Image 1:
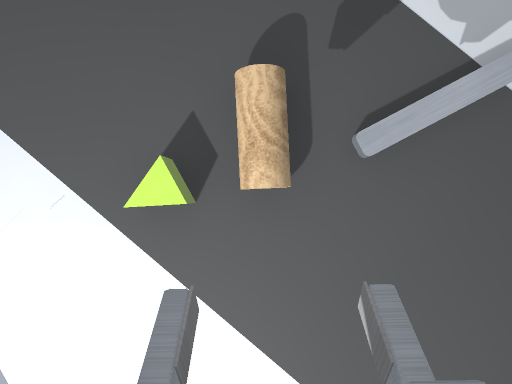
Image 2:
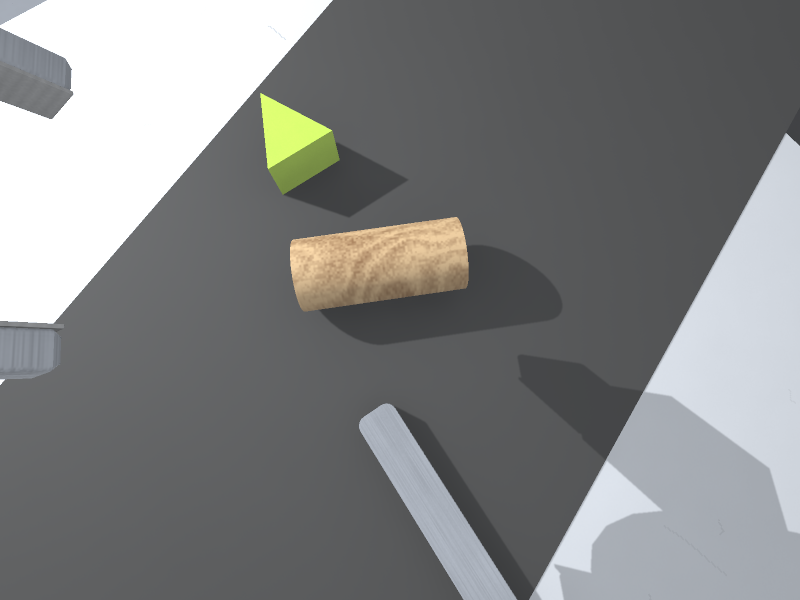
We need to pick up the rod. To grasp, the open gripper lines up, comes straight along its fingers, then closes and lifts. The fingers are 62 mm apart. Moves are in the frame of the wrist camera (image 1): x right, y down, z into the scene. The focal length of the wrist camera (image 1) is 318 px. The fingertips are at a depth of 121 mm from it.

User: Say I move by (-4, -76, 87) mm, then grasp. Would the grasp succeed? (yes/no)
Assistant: yes
